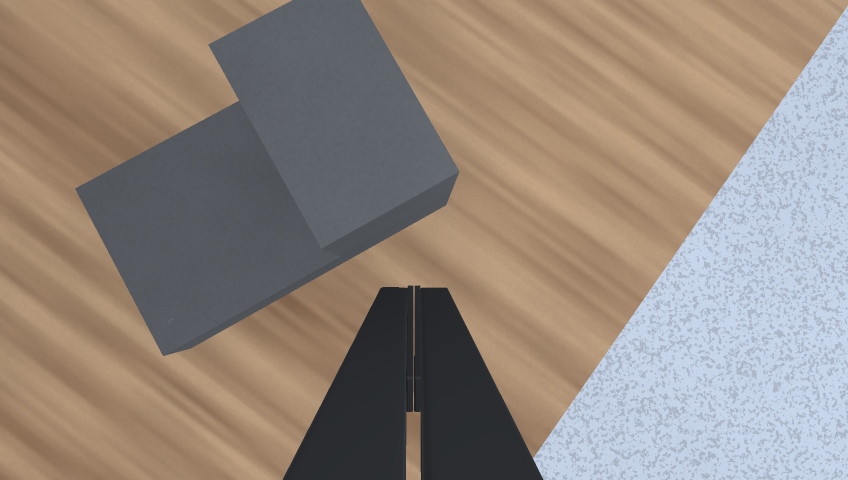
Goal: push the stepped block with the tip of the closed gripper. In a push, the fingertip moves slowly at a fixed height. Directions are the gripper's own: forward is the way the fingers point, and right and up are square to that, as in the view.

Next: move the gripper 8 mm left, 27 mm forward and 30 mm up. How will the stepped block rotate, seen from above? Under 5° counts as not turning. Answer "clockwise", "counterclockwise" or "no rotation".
counterclockwise

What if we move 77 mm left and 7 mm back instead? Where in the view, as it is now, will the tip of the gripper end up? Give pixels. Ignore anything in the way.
[99, 320]

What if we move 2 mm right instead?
[422, 301]
